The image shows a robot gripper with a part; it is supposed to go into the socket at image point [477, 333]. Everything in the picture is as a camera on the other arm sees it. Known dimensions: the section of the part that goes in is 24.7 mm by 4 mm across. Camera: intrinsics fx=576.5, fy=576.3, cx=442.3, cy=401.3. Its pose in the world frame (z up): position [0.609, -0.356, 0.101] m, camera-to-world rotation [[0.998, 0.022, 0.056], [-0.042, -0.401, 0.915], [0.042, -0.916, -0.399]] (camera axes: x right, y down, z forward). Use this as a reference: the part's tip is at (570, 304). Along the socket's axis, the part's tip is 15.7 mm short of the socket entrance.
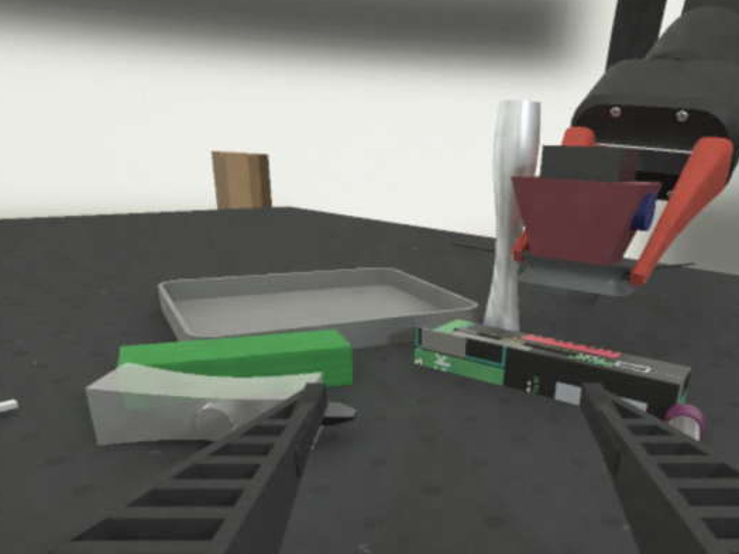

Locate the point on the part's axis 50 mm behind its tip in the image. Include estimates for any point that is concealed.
(585, 194)

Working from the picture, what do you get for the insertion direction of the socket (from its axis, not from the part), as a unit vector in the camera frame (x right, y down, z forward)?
[-0.04, 0.92, 0.40]

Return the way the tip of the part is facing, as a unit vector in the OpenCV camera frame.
[-0.04, 0.92, 0.40]

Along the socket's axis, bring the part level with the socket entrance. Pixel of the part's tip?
(566, 335)

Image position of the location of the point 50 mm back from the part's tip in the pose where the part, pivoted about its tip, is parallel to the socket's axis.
(585, 194)

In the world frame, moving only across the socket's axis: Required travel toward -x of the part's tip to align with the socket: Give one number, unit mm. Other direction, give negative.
44.3

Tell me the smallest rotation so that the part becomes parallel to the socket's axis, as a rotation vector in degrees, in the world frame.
[0, 0, 0]

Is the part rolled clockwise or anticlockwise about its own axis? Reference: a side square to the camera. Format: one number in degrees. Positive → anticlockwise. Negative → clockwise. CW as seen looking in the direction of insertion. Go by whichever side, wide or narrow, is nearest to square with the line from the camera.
-19

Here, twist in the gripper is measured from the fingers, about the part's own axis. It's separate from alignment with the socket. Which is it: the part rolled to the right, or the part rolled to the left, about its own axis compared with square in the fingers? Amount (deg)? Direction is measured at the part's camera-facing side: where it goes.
0 deg

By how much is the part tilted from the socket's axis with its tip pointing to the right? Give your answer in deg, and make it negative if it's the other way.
0

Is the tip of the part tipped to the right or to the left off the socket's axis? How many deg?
0 deg

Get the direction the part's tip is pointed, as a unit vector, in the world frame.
[0.00, 0.00, -1.00]

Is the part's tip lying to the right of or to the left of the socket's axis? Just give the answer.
Right

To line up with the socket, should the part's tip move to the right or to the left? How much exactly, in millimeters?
Left, 43.3 mm

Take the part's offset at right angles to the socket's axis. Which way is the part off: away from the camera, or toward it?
away

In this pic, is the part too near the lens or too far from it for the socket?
Too far

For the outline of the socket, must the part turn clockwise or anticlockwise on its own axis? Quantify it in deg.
0 deg
